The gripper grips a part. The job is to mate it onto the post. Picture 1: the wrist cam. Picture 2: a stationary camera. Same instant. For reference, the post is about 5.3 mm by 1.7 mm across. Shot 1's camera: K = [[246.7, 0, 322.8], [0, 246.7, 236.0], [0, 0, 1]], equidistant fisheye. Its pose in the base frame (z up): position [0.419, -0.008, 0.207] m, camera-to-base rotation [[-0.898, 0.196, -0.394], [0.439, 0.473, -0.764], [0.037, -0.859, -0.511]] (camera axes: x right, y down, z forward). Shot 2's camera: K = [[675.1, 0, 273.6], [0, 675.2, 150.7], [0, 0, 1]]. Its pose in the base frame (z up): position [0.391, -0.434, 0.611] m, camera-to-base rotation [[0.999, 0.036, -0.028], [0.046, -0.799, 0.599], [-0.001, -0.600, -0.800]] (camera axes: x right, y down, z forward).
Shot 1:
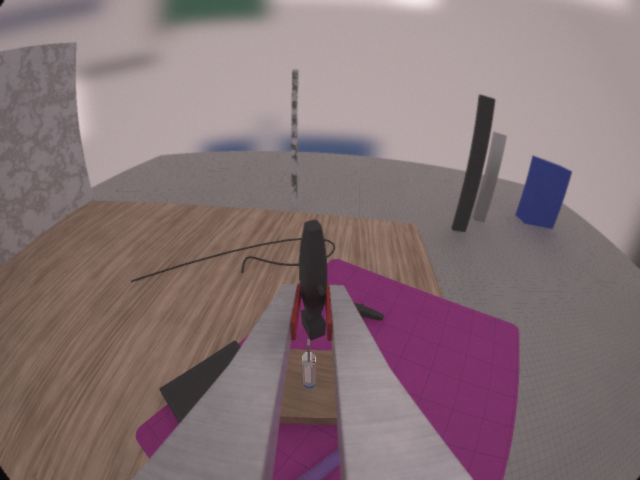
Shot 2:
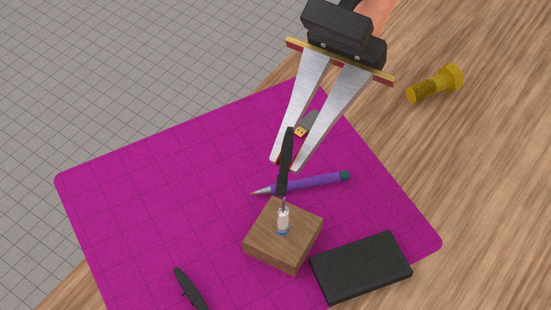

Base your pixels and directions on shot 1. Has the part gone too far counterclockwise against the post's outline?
Yes

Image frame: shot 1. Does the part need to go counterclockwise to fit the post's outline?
No

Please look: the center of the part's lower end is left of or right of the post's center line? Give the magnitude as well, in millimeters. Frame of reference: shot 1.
Right, 3 mm

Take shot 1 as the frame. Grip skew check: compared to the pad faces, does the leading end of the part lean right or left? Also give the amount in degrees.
0°

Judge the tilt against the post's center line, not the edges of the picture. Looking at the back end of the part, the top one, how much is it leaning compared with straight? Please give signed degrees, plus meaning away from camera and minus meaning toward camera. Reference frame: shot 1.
-11°

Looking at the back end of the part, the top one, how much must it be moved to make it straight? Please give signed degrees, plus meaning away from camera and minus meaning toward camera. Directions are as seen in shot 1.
+11°

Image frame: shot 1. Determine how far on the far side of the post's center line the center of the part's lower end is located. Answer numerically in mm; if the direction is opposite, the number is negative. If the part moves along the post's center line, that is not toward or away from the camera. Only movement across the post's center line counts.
1

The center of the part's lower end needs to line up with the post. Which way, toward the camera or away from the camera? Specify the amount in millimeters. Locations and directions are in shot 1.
Toward, 1 mm

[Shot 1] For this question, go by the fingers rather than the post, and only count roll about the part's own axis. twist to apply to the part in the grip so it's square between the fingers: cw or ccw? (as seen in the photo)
cw

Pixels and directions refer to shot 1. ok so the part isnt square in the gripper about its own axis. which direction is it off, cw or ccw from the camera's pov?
ccw
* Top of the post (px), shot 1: (308, 342)
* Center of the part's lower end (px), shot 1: (313, 328)
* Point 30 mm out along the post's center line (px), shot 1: (308, 310)
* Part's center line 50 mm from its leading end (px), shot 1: (313, 275)
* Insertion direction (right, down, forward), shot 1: [-0.04, 0.86, 0.51]
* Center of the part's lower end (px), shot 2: (280, 191)
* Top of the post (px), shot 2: (283, 198)
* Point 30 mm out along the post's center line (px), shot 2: (284, 180)
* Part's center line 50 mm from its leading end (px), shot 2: (286, 152)
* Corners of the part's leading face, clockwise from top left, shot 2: (275, 185), (286, 186), (285, 196), (275, 195)
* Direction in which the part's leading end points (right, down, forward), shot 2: [-0.10, 0.72, 0.69]
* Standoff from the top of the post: 13 mm
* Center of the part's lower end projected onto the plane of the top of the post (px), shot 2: (280, 198)
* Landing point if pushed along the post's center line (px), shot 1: (313, 341)

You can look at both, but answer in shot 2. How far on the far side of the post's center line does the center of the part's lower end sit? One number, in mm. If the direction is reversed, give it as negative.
0

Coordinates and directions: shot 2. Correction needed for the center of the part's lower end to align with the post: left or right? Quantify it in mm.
Right, 3 mm

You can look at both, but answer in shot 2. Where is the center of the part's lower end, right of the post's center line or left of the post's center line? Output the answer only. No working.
Left
